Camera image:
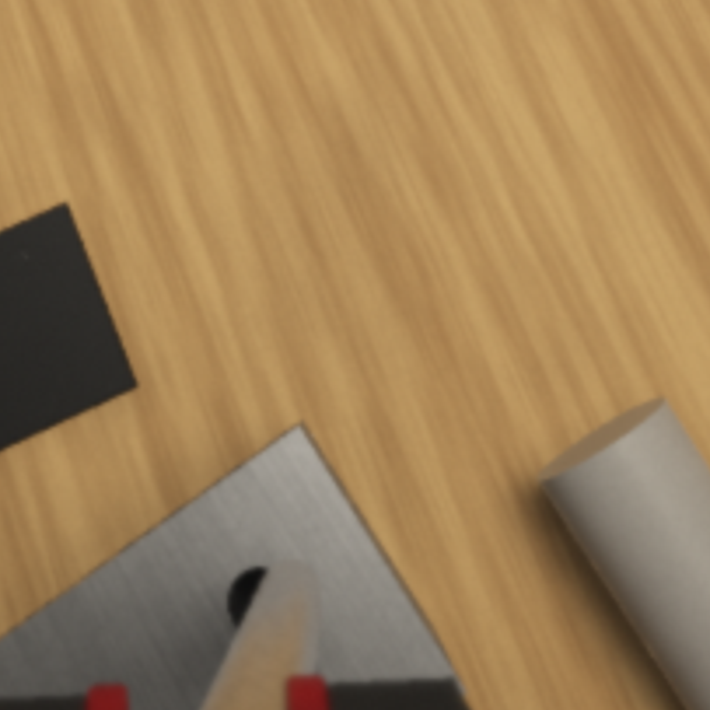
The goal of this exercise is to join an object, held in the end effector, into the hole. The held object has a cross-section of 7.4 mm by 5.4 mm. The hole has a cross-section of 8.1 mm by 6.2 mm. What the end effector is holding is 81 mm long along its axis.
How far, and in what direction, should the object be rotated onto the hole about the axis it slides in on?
32 degrees counterclockwise
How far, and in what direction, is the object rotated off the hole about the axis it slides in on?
32 degrees clockwise
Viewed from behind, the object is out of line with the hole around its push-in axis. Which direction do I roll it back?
Counterclockwise
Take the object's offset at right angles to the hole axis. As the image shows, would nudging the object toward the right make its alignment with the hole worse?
Yes
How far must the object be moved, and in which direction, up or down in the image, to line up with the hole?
2.0 mm down
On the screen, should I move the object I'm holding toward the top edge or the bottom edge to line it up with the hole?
bottom
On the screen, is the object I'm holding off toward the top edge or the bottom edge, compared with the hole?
top
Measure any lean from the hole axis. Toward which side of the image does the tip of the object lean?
Right
